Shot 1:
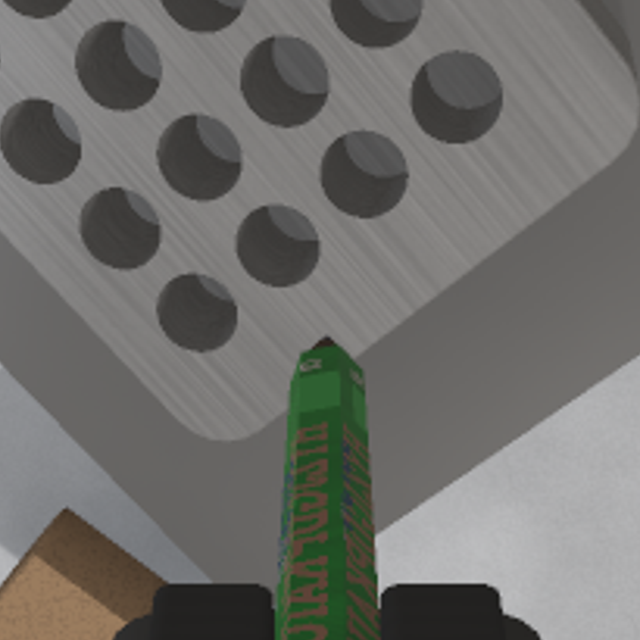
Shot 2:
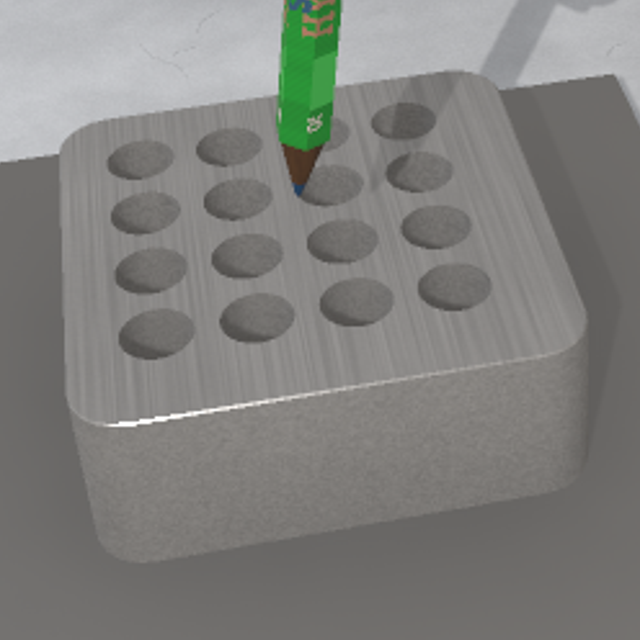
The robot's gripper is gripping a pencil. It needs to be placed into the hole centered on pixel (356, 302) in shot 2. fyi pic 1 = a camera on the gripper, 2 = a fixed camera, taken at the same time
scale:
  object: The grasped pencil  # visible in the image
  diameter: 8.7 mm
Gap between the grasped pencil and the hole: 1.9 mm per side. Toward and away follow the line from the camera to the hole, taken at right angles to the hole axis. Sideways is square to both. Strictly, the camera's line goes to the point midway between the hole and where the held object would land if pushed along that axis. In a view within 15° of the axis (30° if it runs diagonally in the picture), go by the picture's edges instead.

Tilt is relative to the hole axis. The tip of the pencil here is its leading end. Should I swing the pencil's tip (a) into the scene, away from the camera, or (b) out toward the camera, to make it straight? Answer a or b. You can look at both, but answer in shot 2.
b
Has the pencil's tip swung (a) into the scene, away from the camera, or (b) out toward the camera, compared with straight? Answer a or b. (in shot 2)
a
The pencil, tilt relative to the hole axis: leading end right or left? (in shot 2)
left
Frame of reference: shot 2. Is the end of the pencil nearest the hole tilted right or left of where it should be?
left
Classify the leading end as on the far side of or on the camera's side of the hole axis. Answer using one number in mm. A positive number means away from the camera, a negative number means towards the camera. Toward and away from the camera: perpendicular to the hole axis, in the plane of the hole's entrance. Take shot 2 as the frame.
-9.8
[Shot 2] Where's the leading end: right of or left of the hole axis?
left
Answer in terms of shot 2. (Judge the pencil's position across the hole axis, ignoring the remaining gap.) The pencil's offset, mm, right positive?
-7.5 mm
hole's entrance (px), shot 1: [363, 174]
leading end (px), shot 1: [326, 338]
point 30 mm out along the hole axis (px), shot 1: [328, 239]
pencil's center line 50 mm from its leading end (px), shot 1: [326, 540]
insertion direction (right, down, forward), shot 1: [0.17, -0.42, 0.89]
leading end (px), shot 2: [298, 194]
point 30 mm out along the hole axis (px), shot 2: [343, 158]
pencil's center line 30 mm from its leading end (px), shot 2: [310, 38]
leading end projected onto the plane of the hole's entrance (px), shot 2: [315, 345]
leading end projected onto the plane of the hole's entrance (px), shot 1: [362, 258]
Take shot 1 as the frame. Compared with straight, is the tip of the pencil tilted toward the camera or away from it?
The tip is tilted 5° away from the camera.
